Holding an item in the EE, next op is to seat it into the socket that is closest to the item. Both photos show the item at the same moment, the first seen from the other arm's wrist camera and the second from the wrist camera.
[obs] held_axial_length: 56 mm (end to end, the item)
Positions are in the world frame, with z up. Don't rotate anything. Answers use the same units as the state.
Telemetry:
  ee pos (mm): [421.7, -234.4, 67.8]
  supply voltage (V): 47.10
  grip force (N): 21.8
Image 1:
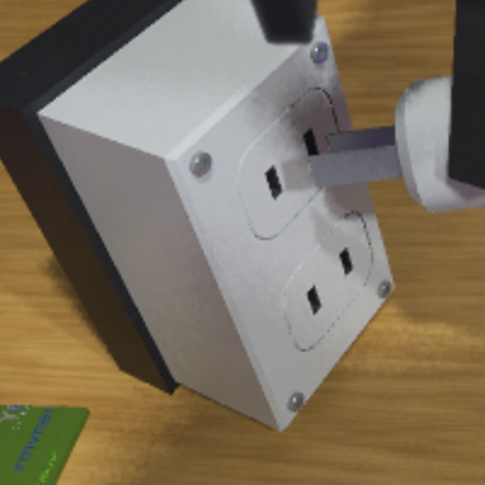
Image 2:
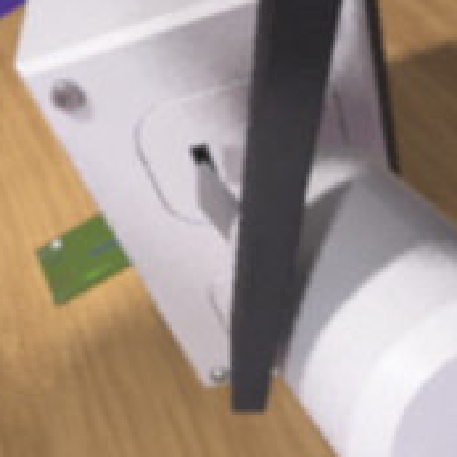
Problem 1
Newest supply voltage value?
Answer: 47.10 V

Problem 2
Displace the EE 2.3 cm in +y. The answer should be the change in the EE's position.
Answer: [0.0, 23.0, 0.0]
